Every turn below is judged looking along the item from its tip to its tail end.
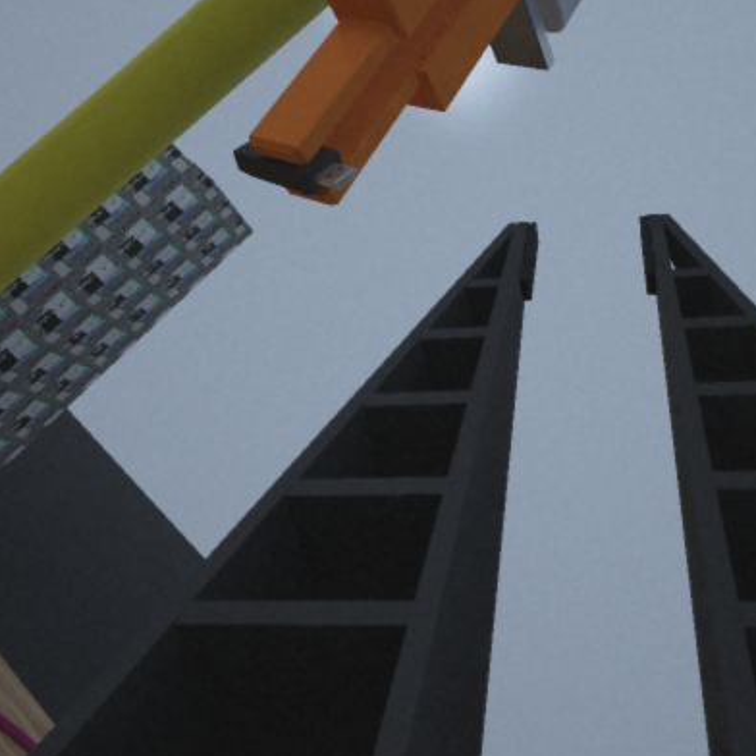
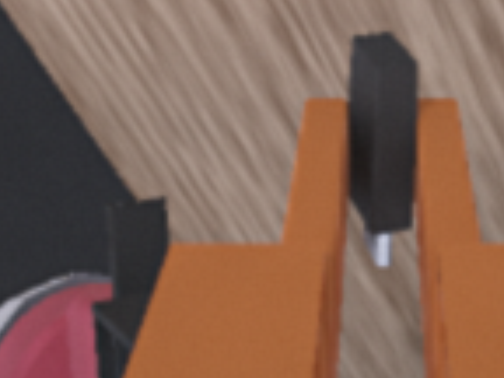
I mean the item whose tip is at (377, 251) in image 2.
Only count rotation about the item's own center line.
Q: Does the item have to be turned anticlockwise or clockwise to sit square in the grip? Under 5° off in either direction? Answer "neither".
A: anticlockwise
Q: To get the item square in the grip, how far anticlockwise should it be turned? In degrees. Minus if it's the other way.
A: 20
